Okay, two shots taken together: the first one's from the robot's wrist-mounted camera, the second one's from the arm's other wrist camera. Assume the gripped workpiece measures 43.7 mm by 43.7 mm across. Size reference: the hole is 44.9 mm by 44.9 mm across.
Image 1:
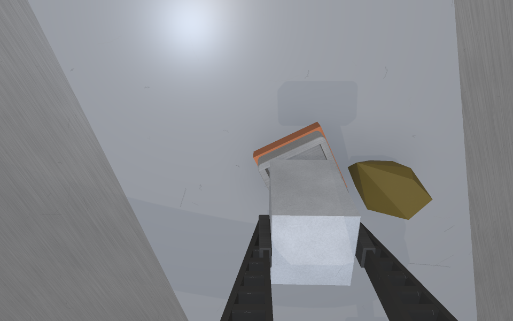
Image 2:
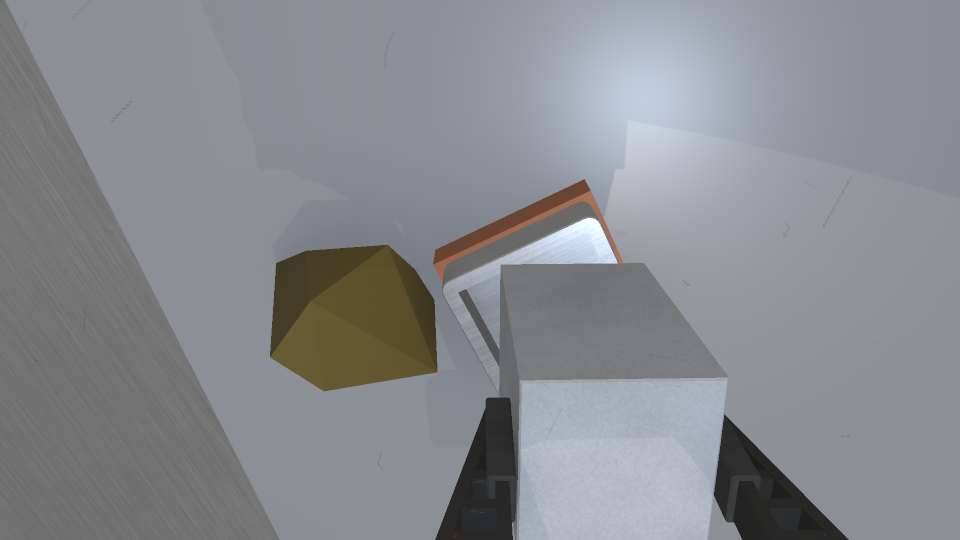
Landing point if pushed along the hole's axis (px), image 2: [566, 318]
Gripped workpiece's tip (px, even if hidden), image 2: [569, 329]
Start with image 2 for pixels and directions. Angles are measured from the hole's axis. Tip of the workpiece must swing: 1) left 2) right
2
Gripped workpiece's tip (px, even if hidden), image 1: [298, 186]
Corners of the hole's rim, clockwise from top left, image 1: [264, 169], [320, 143], [342, 193], [289, 216]
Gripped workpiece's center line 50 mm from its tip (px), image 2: [598, 411]
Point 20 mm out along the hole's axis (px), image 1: [308, 193]
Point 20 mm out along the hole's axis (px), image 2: [557, 349]
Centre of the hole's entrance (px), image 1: [304, 181]
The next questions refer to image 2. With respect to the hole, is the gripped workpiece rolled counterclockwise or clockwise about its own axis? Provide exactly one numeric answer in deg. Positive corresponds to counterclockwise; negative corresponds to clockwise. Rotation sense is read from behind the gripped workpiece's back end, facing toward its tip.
-26
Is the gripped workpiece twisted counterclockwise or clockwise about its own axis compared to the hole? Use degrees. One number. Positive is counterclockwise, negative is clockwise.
-26
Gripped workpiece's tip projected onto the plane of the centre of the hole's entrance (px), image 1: [297, 182]
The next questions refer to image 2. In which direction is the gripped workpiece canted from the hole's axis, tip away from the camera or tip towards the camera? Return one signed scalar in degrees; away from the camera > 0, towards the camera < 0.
+1
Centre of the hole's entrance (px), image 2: [551, 321]
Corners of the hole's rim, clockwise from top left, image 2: [458, 292], [587, 232], [641, 348], [518, 401]
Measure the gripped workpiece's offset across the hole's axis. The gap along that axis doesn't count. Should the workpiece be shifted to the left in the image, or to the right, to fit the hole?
It should be shifted to the left.
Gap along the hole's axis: 8 mm
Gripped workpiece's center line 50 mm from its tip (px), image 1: [307, 225]
